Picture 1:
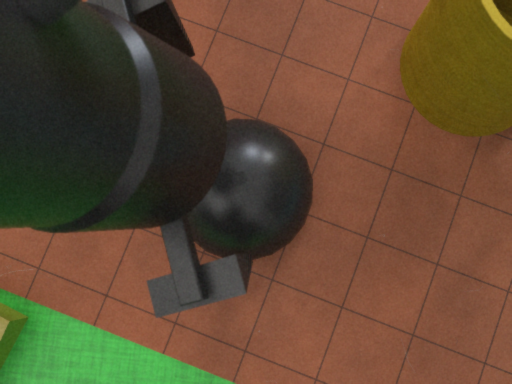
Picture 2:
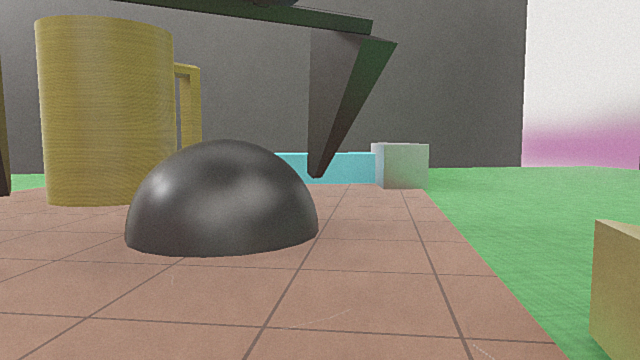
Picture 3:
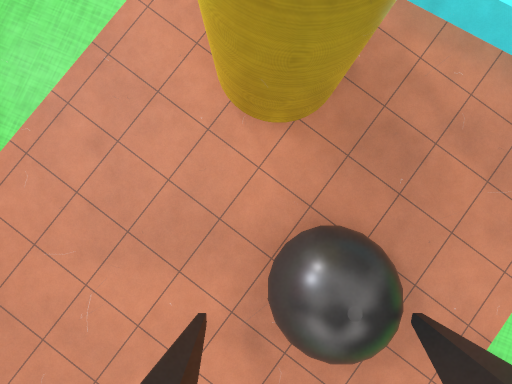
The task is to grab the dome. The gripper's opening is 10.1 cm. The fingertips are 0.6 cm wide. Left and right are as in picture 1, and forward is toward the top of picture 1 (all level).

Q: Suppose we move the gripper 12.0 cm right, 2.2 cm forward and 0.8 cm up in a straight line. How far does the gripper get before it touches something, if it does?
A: About 10.0 cm
